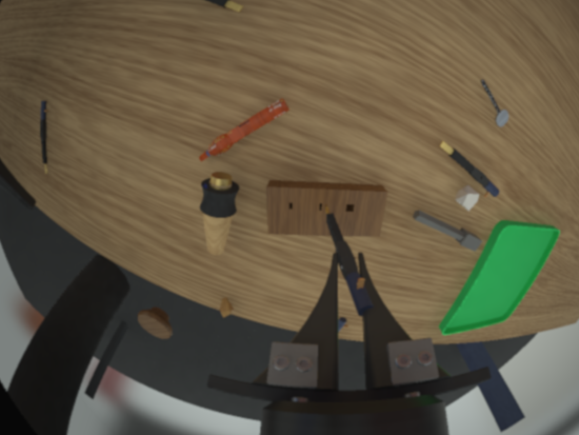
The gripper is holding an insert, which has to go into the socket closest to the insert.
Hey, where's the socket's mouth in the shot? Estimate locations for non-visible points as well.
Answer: (320, 207)
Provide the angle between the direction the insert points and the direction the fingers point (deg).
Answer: 15°
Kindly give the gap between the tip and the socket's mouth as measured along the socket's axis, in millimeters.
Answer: 0.5 mm
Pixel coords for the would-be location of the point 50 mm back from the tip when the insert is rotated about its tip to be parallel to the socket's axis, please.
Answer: (332, 249)
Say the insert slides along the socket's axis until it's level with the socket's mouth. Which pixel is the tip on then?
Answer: (325, 206)
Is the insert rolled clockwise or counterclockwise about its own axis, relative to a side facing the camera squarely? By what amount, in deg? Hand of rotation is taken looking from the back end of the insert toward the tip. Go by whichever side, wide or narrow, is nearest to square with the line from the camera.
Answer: Unclear from this view: somewhere between 26° clockwise and 11° counterclockwise. I'd look again from closer, or from another side.
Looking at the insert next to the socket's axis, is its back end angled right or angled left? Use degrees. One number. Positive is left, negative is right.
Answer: -7
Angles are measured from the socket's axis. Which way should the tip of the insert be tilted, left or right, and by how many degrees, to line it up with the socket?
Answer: Right, 7 degrees
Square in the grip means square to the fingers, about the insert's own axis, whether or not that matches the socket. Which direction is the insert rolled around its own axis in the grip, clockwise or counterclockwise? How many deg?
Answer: Unclear from this view: probably between 22° clockwise and 15° counterclockwise. A closer look or another angle would help.
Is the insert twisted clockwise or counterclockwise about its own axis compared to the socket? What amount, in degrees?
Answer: Unclear from this view: somewhere between 14° clockwise and 23° counterclockwise. I'd look again from closer, or from another side.
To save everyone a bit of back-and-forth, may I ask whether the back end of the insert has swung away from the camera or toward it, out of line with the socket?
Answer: Away
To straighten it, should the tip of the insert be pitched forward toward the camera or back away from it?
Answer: The tip should be pitched back away from the camera.
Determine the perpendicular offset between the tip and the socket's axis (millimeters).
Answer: 3.5 mm
